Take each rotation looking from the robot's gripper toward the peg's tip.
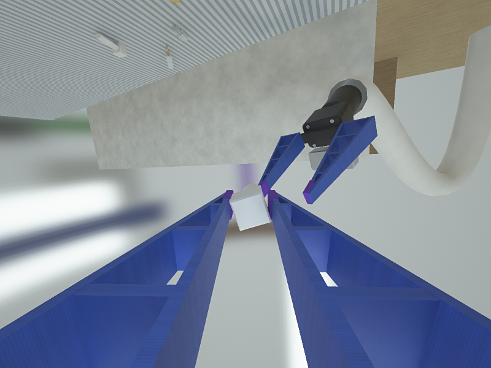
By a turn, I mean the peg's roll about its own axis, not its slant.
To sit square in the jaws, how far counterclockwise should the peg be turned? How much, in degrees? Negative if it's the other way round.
-18
